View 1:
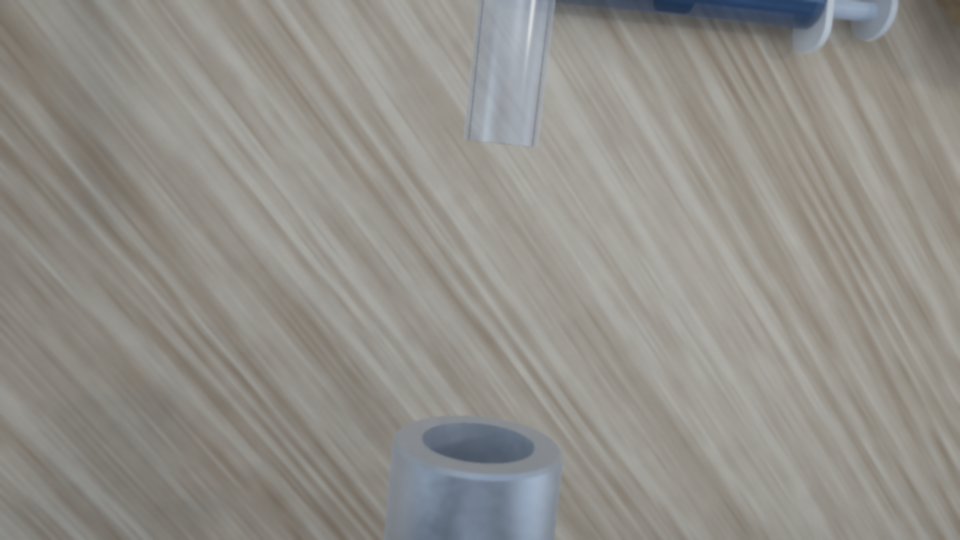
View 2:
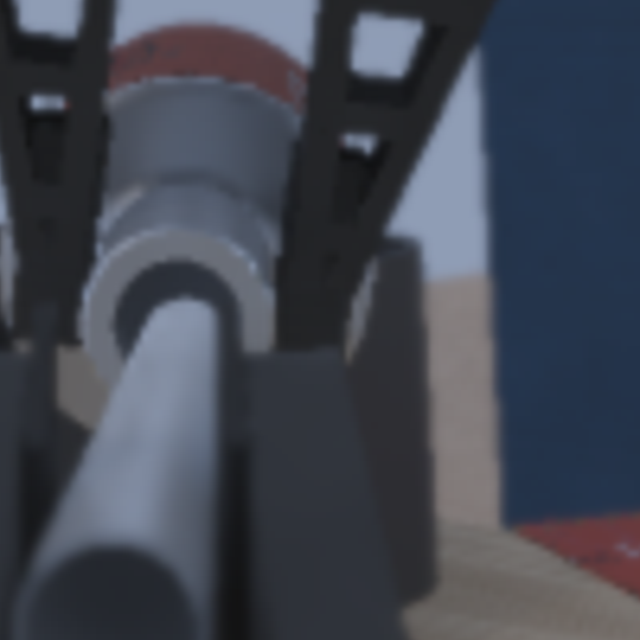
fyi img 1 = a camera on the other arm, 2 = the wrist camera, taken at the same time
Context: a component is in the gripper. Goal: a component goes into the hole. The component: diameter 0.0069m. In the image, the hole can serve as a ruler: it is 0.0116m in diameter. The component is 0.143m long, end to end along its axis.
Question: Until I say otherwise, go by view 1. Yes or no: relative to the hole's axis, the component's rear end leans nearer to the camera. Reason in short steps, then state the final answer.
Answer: If it were straight, the component would be seen about 96° from end-on
It's seen about 91° from end-on
Its rear end leans 96 - 91 = 5° nearer to the camera, so its tip points further from the camera
Final answer: yes
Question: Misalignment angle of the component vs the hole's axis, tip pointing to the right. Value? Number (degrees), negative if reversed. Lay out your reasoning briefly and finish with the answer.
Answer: Tip at (500, 143)
10 mm back along its center line: (512, 31)
If it were straight, that would be at (511, 33)
The difference has a component of 1.8 px to the right
At about 10.99 px/mm, that's 1.8 / 10.99 = 0.2 mm
Its rear end leans asin(0.2 / 10) = 1° that way, so its tip points to the left
Final answer: -1
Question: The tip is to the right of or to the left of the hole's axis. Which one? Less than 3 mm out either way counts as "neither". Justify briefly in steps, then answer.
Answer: Tip at (500, 143), hole at (478, 441)
Gap along the axis ≈ 29.8 mm
Pushed straight in, it lands at (471, 453)
Its miss has a component of 6.1 px to the left
Scale that way ≈ 10.03 px/mm
Offset = 6.1 / 10.03 = 0.6 mm
Final answer: neither
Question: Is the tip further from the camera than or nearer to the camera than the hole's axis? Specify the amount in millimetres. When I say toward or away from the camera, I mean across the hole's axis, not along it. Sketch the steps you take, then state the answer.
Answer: Tip at (500, 143), hole at (478, 441)
Gap along the axis ≈ 29.8 mm
Pushed straight in, it lands at (471, 453)
Its miss has a component of 13.1 px nearer to the camera
Scale that way ≈ 3.58 px/mm
Offset = 13.1 / 3.58 = 3.7 mm
Final answer: nearer, 3.7 mm
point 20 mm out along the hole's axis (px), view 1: (496, 247)
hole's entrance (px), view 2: (178, 324)
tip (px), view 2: (185, 342)
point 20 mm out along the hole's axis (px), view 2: (172, 365)
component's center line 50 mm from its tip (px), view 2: (171, 398)
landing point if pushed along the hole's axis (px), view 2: (191, 285)
